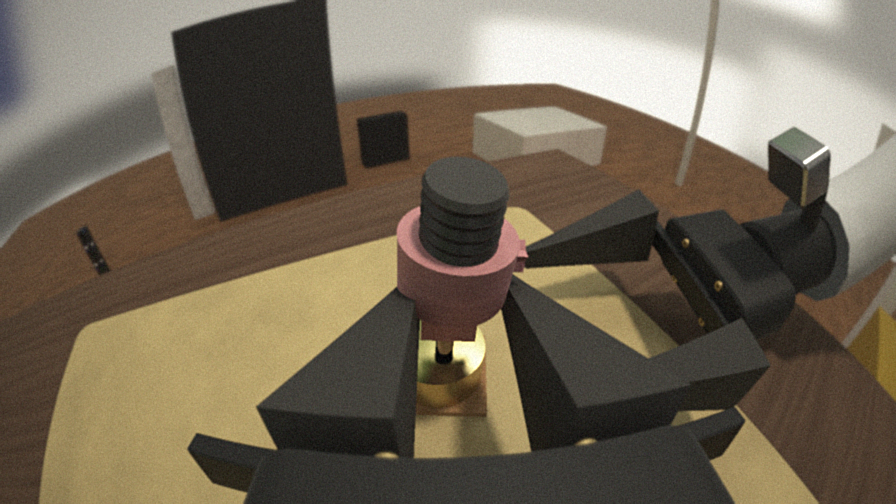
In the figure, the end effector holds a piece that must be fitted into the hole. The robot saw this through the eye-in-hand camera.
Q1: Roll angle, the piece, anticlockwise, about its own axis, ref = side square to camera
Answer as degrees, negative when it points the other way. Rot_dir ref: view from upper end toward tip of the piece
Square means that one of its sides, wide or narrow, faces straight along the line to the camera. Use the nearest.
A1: 7
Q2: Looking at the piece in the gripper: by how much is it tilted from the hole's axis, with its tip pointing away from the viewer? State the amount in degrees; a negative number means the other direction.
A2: 1
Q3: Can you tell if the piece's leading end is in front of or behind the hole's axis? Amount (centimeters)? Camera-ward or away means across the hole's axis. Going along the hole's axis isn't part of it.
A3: In front, 0.22 cm
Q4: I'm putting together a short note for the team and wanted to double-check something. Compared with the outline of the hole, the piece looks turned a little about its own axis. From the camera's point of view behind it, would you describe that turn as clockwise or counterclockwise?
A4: Counterclockwise
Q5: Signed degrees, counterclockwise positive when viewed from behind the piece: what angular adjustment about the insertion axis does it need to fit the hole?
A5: -4
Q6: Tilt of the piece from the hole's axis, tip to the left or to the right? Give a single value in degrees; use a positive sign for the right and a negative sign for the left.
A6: -6
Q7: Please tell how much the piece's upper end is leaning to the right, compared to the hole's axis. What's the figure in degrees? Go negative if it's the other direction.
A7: 6
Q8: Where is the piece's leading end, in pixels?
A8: [444, 341]
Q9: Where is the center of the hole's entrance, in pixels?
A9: [444, 347]
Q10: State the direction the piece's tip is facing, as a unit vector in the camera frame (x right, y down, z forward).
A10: [-0.09, 0.78, 0.62]
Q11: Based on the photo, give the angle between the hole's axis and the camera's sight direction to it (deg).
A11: 37°
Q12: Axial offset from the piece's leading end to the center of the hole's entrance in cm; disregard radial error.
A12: 0.73 cm
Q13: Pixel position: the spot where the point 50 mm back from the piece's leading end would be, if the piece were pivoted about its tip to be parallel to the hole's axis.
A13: [442, 250]
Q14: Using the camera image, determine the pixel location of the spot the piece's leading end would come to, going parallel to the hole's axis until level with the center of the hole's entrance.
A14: [444, 351]
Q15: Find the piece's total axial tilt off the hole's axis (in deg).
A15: 6°
